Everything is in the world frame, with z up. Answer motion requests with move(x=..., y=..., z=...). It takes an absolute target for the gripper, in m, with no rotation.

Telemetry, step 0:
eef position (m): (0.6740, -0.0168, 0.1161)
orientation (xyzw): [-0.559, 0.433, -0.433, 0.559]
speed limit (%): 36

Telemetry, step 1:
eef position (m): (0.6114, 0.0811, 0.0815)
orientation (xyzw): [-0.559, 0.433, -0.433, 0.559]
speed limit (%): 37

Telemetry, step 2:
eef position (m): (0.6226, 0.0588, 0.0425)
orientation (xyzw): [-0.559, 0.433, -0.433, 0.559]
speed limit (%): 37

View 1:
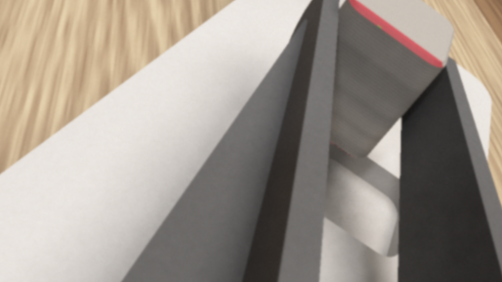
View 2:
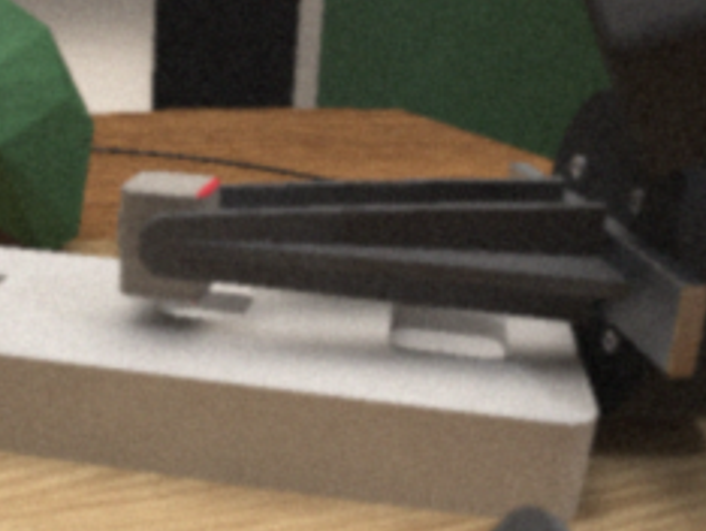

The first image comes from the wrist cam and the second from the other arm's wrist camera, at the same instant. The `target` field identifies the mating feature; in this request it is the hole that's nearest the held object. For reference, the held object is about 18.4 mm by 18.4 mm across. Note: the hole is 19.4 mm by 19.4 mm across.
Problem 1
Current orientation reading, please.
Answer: [-0.559, 0.433, -0.433, 0.559]
